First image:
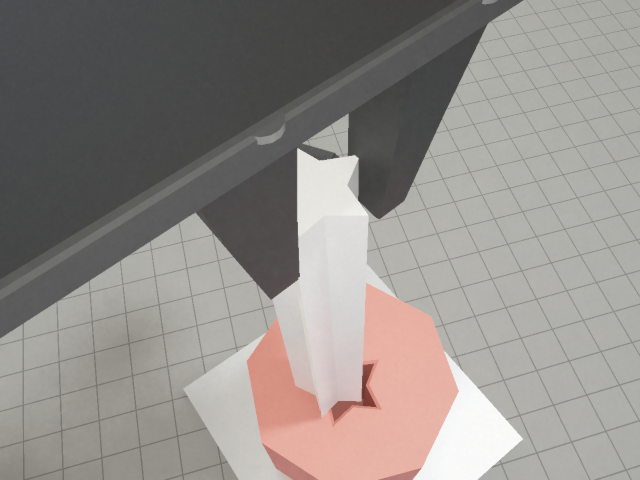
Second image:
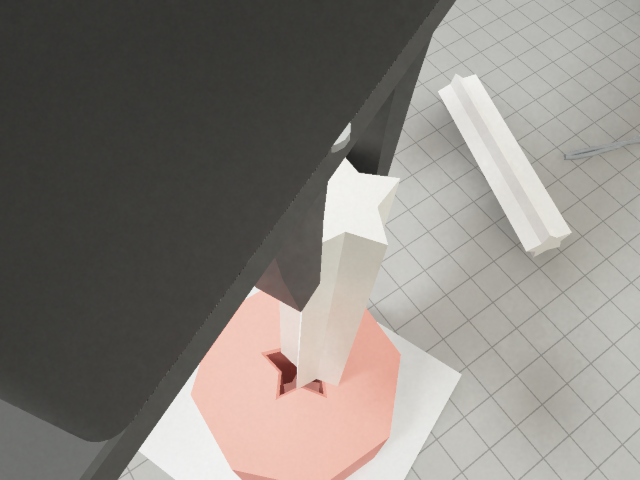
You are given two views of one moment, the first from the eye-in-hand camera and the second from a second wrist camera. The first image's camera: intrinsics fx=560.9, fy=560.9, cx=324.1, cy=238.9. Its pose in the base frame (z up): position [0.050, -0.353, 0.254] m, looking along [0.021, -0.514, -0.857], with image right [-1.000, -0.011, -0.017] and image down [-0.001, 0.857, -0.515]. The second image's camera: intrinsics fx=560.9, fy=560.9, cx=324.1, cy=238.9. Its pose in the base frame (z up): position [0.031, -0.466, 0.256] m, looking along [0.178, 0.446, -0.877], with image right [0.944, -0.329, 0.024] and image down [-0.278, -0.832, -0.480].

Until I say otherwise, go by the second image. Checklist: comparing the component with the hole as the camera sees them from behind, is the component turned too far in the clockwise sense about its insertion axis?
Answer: No

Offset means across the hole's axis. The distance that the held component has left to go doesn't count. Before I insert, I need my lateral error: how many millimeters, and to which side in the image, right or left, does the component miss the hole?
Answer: 4.9 mm, right

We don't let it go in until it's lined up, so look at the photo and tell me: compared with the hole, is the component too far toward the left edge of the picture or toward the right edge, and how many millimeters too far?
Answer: Toward the right edge, 4.9 mm

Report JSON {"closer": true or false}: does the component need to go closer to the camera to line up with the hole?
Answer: {"closer": true}

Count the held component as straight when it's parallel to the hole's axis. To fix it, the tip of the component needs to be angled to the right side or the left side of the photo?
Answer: It needs to be angled to the right side.

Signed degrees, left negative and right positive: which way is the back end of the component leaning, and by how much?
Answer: +2°

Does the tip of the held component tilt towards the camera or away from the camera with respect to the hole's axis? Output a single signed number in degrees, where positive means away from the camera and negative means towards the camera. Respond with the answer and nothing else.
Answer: 1

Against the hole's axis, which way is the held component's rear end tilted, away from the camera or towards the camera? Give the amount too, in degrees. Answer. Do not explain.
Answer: Towards, 1°
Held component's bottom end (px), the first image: x=330, y=383
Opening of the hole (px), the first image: x=345, y=384
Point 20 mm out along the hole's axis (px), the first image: x=346, y=366
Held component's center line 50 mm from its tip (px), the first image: x=324, y=323
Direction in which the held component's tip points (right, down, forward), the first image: [0.04, 0.54, 0.84]
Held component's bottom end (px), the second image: x=314, y=359
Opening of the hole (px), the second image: x=300, y=364
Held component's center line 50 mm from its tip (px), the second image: x=322, y=311
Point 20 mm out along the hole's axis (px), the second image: x=300, y=346
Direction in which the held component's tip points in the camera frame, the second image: [-0.06, 0.46, 0.89]
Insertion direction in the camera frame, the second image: [-0.02, 0.48, 0.88]
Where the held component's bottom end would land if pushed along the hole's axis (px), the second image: x=314, y=360
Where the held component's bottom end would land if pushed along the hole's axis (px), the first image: x=330, y=383
